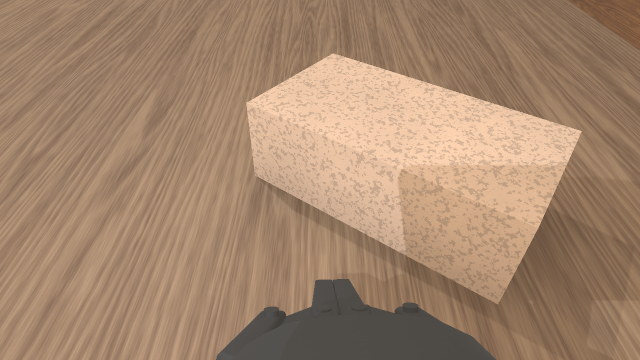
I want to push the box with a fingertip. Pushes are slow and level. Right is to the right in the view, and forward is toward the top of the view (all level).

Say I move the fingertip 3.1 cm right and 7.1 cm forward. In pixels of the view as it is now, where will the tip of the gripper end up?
(390, 184)

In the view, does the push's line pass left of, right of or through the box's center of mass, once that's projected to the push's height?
Through it

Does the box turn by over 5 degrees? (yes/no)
no

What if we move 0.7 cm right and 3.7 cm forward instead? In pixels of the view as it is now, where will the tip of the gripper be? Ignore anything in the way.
(346, 231)
